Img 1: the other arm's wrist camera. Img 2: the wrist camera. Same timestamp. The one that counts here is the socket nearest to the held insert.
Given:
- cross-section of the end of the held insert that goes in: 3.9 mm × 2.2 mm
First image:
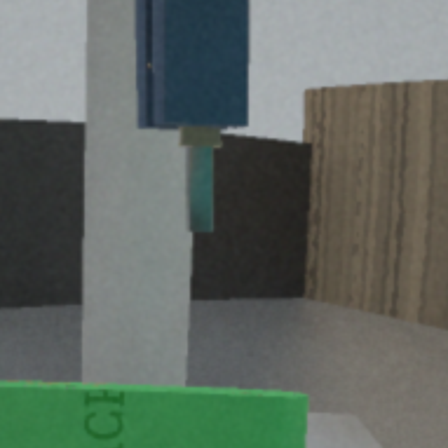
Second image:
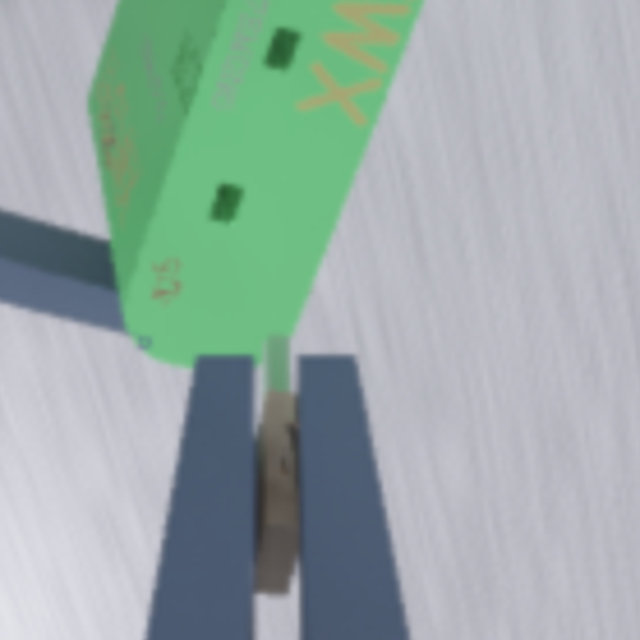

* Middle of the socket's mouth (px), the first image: (179, 389)
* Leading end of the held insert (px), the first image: (199, 231)
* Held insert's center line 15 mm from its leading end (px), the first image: (199, 137)
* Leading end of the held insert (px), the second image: (275, 351)
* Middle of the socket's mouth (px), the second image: (226, 203)
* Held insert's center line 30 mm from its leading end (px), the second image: (276, 527)
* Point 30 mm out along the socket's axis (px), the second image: (273, 352)
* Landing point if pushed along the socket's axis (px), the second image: (236, 228)
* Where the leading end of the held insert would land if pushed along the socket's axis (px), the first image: (194, 389)
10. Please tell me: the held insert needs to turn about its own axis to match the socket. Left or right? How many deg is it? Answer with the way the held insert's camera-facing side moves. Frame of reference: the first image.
Hard to tell from this view: probably between 25 degrees left and 5 degrees right. A closer look or another angle would help.
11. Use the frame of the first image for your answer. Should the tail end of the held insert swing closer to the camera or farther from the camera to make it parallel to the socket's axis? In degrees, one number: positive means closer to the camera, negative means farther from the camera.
-10
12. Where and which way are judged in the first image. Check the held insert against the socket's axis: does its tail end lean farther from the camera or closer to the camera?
Closer
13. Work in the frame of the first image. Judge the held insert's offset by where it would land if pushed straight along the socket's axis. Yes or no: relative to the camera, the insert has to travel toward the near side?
Yes
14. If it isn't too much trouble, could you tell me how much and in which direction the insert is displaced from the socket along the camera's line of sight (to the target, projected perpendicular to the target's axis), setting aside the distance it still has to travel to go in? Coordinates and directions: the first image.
2 mm away from the camera
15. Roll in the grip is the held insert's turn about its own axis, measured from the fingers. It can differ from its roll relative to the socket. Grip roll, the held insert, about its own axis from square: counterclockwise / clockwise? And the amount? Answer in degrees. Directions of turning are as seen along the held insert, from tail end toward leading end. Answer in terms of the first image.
Unclear from this view: somewhere between 25 degrees clockwise and 6 degrees counterclockwise. A closer look or another angle would help.
